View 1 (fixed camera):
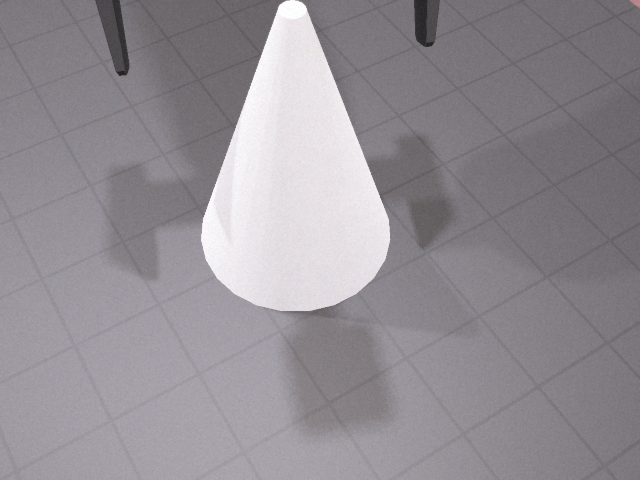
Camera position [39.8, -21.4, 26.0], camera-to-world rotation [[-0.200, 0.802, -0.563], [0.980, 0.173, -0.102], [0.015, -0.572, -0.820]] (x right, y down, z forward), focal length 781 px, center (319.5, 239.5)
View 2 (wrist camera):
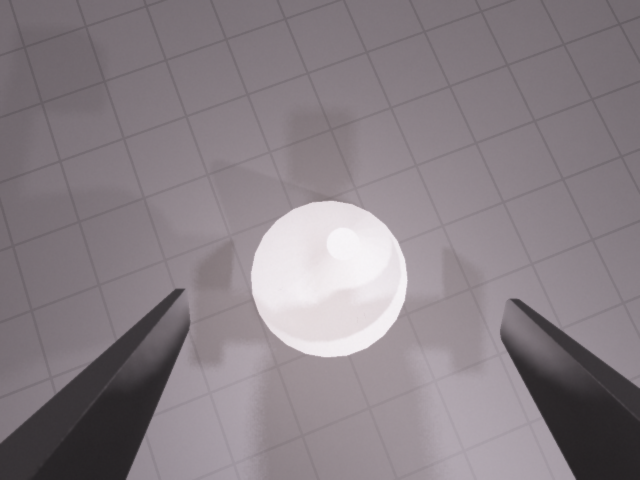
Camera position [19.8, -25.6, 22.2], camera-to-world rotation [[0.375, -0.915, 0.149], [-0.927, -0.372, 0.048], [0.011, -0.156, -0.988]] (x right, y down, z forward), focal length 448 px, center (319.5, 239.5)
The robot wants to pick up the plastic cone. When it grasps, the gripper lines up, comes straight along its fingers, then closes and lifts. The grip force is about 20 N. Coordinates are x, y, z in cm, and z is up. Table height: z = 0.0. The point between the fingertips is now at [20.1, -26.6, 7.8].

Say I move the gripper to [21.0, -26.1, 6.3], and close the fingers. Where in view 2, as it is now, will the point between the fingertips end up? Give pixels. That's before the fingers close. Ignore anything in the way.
[339, 283]

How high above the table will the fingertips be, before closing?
6.3 cm

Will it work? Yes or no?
Yes

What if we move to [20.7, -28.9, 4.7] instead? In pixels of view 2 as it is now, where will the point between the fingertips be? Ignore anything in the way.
[401, 320]

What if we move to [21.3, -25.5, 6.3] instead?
[328, 268]
